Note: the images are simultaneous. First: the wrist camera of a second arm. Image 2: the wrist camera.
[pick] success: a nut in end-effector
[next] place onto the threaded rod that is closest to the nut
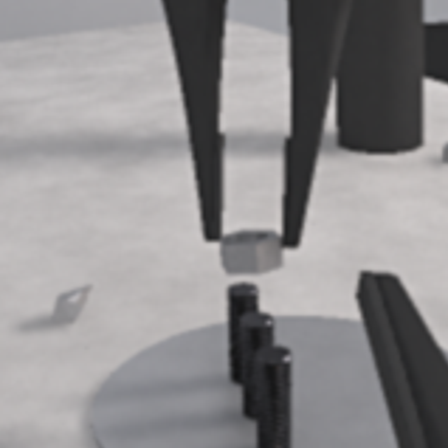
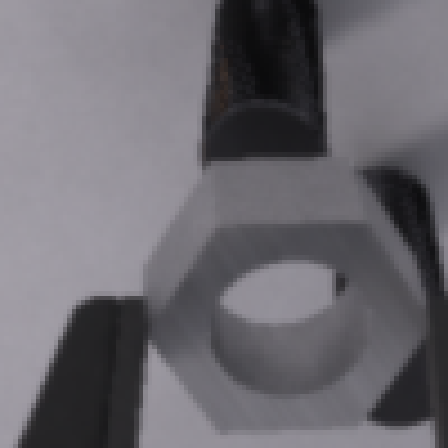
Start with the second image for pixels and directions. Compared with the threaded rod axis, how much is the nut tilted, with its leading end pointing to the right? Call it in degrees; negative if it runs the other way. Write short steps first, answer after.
Leading end at (279, 260)
10 mm back along its center line: (290, 329)
If it were straight, that would be at (278, 320)
The difference has a component of 11.7 px to the right
At about 13.03 px/mm, that's 11.7 / 13.03 = 0.9 mm
Its rear end leans asin(0.9 / 10) = 5° that way, so its leading end points to the left
Answer: -5

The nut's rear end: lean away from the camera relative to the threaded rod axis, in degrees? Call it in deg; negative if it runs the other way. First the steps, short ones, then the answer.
Leading end at (279, 260)
10 mm back along its center line: (290, 329)
If it were straight, that would be at (278, 320)
The difference has a component of 8.8 px further from the camera
At about 11.35 px/mm, that's 8.8 / 11.35 = 0.8 mm
Its rear end leans asin(0.8 / 10) = 5° that way, so its leading end points nearer to the camera
Answer: 5

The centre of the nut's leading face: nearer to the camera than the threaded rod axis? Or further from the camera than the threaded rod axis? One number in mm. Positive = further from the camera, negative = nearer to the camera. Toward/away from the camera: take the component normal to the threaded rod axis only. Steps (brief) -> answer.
The second image: leading end at (279, 260), threaded rod at (263, 161)
The first image: leading end at (252, 266), threaded rod at (257, 318)
Let g be the gap along the axis, d the offset away from the second image's camera, and s the offset to the right in the second image
s ≈ 1.5 mm
In the second image it looks 8.0 mm out along the axis: 0.41 g + 0.91 d - 0.01 s = 8.0
In the first image it looks 17.3 mm out along the axis: 0.91 g + 0.4 d + 0.14 s = 17.3
Solving: g = 18.6 mm, d = 0.4 mm
Answer: 0.4

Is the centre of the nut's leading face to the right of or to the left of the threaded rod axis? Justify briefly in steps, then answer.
Leading end at (279, 260), threaded rod at (263, 161)
Gap along the axis ≈ 18.7 mm
Pushed straight on, it lands at (279, 165)
Its miss has a component of 16.5 px to the right
Scale that way ≈ 10.98 px/mm
Offset = 16.5 / 10.98 = 1.5 mm
Answer: Right
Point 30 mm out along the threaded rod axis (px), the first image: (255, 235)
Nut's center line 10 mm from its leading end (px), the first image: (249, 237)
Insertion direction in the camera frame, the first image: [0.08, 0.94, 0.34]
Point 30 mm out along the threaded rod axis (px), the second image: (258, 324)
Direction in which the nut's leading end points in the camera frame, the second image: [-0.09, -0.51, 0.85]
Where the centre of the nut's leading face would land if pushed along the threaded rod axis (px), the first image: (253, 317)
